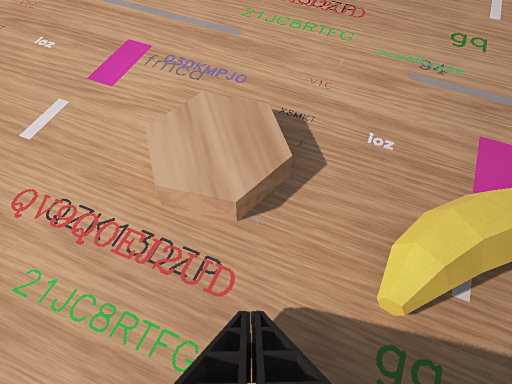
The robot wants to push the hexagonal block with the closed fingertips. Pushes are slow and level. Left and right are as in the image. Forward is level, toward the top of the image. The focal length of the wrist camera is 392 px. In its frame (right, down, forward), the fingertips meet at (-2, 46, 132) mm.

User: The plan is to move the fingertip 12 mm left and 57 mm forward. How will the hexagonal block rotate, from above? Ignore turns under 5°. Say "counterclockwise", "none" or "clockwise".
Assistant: none
